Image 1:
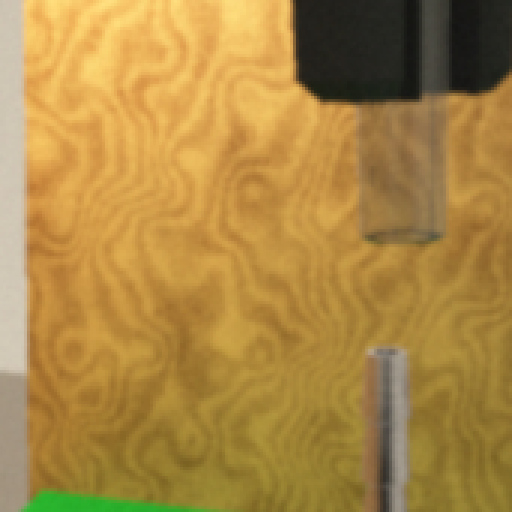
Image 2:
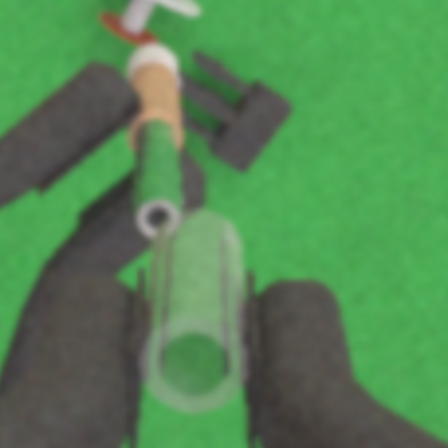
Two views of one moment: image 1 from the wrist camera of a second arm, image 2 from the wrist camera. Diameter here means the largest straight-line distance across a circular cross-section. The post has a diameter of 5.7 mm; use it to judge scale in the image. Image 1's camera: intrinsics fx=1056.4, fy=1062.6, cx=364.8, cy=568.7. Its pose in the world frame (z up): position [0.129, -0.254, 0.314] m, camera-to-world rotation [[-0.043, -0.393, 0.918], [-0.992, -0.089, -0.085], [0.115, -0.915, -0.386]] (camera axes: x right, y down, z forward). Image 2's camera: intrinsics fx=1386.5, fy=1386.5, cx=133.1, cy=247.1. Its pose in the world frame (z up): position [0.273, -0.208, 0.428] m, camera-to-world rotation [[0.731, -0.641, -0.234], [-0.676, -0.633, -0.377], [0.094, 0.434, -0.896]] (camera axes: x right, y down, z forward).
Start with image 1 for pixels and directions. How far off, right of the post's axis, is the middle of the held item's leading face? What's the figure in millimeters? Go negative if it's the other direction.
2

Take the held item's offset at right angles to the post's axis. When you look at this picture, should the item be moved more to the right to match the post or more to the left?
left

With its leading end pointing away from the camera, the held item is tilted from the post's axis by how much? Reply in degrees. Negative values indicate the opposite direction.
2

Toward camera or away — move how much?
3 mm toward the camera.

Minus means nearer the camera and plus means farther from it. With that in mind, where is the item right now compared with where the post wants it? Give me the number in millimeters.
+3 mm

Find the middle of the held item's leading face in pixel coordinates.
(403, 237)

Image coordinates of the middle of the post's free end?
(386, 352)

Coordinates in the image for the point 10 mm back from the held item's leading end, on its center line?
(402, 134)

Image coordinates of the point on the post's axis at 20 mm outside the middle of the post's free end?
(388, 150)

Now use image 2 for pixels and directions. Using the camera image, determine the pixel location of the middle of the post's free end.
(158, 218)

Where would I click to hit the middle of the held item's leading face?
(196, 250)

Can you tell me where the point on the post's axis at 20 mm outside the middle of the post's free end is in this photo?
(161, 292)

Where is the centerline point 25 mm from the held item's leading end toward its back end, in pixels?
(194, 362)

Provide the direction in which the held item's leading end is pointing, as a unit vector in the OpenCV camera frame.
[0.05, -0.38, 0.92]

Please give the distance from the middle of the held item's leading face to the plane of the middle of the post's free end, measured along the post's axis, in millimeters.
11 mm

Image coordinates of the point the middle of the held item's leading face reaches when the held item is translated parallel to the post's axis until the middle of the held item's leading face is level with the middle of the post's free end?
(192, 211)

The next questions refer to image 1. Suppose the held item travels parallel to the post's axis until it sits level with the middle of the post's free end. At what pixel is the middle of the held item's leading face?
(401, 345)
